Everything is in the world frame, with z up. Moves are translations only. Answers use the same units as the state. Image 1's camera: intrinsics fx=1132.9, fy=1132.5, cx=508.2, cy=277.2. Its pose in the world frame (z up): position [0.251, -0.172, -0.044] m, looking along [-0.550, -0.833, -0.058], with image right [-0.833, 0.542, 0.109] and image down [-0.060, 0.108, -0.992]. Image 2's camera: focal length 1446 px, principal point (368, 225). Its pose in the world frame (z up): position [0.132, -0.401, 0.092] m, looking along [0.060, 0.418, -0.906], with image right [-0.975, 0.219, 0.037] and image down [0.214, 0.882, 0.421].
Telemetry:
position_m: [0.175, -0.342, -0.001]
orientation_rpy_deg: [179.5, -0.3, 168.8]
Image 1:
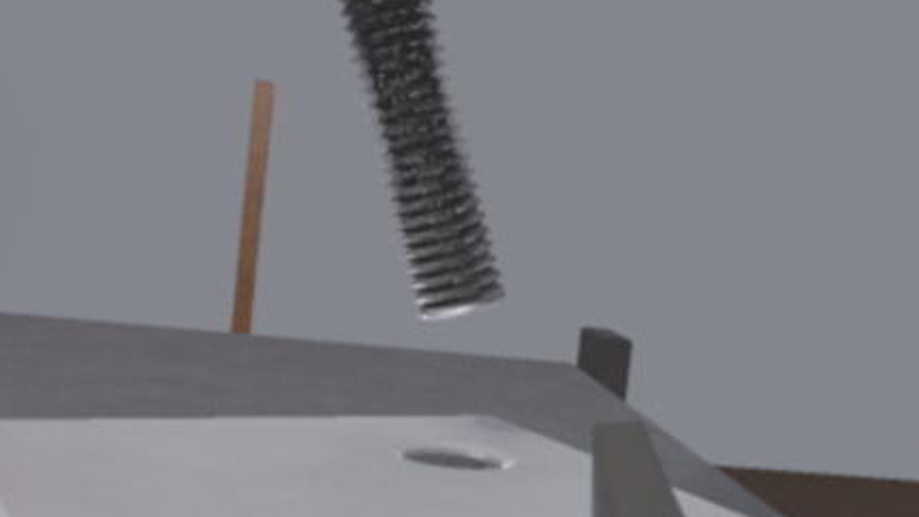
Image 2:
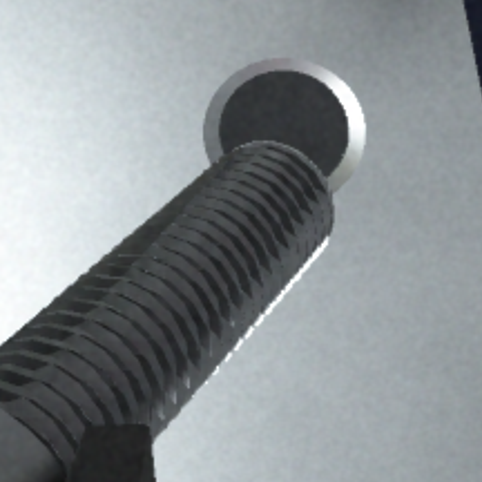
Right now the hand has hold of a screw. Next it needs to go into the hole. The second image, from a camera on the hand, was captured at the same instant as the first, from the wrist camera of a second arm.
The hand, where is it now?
[0.175, -0.342, -0.001]
